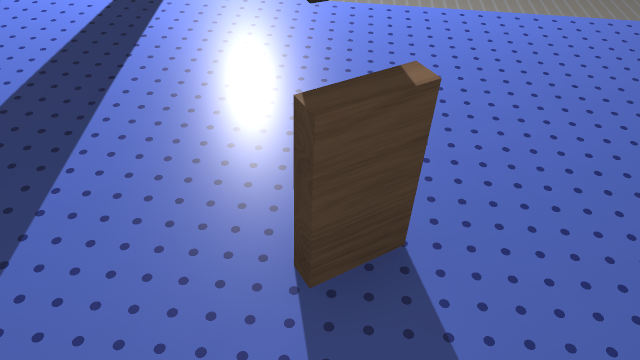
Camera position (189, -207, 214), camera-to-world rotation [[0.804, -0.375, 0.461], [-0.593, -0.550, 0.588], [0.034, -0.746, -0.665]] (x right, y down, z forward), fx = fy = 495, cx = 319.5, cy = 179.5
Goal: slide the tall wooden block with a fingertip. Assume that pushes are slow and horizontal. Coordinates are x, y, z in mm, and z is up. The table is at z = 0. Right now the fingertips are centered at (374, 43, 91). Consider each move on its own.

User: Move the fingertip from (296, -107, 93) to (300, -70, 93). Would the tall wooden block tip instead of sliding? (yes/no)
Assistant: yes

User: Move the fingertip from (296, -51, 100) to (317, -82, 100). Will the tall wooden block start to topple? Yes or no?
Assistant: Yes
